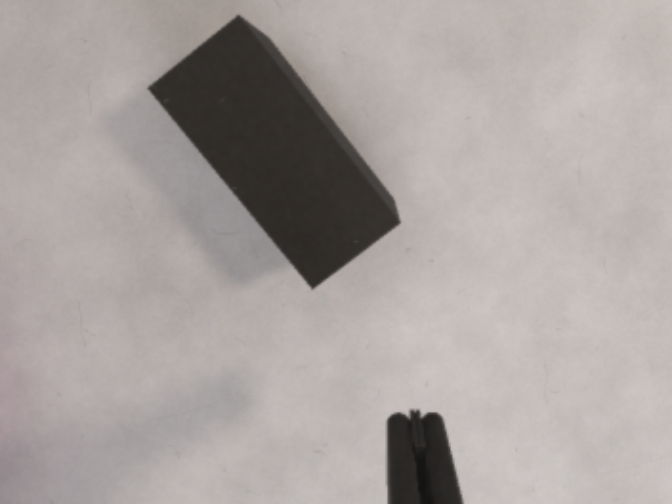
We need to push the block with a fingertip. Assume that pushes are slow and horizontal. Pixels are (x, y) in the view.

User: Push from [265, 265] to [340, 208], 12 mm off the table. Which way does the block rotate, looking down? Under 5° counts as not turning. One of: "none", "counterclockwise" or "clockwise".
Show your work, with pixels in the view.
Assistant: In the view, it goes mostly right.
The center of mass is at [289, 151]. Projected to the push's height, it's at [293, 149].
The push's line passes below the center of mass.
Pushing right, below the center of mass, turns it counterclockwise.
Answer: counterclockwise
